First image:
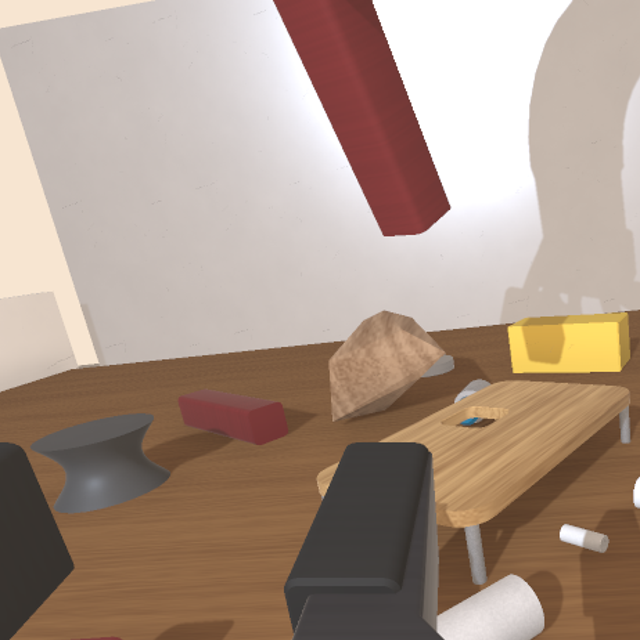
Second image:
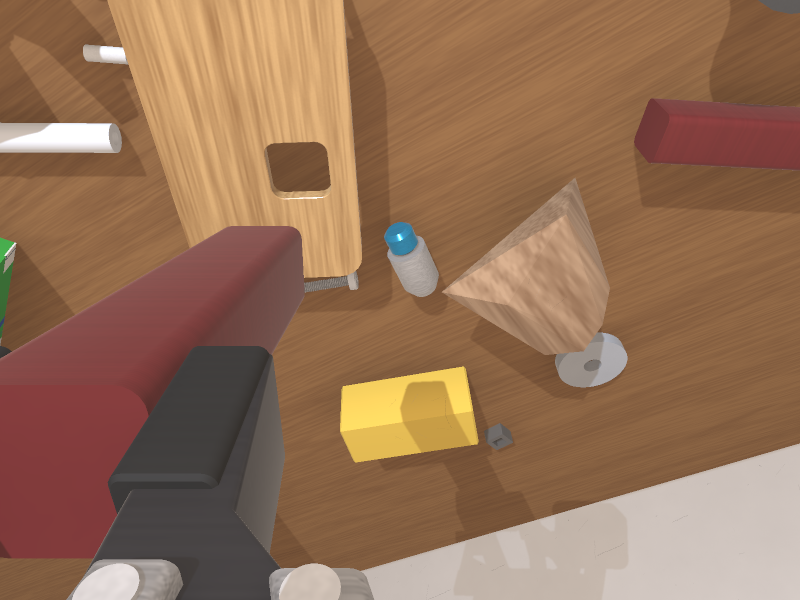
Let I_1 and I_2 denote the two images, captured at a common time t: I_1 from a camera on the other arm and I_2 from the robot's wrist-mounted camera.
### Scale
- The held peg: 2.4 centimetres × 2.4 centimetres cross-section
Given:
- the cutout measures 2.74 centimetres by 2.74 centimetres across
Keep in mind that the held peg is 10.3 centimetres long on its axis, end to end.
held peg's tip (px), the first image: [417, 221]
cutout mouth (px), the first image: [475, 416]
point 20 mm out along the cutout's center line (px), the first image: [470, 377]
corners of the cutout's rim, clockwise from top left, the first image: [436, 423], [469, 405], [513, 409], [482, 428]
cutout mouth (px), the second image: [298, 171]
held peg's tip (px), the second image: [262, 266]
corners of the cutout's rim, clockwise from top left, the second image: [262, 144], [326, 142], [332, 196], [273, 199]
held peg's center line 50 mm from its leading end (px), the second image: [206, 323]
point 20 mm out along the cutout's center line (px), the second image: [294, 194]
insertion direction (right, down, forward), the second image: [-0.05, -0.66, 0.75]
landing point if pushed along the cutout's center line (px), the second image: [294, 129]
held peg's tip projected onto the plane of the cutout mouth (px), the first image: [449, 430]
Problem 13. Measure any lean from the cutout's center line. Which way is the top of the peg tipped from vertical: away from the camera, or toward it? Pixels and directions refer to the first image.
toward
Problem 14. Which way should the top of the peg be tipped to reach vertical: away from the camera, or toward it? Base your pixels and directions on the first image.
away
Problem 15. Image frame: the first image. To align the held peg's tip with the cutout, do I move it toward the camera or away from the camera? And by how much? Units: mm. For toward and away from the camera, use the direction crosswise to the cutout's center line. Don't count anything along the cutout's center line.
away, 15.0 mm
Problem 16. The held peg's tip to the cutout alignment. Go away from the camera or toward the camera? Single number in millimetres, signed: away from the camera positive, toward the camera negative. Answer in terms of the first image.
15.0
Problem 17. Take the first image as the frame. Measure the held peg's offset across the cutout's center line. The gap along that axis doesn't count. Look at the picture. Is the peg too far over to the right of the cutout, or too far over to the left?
left
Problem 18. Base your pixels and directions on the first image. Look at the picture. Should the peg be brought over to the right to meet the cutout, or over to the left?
right
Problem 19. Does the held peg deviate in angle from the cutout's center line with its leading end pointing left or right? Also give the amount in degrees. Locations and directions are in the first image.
right, 14°
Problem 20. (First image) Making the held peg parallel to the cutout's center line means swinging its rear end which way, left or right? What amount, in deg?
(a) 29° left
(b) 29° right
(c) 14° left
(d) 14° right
d
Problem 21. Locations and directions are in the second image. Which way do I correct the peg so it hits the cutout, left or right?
right
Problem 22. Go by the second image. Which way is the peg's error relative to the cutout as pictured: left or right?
Left
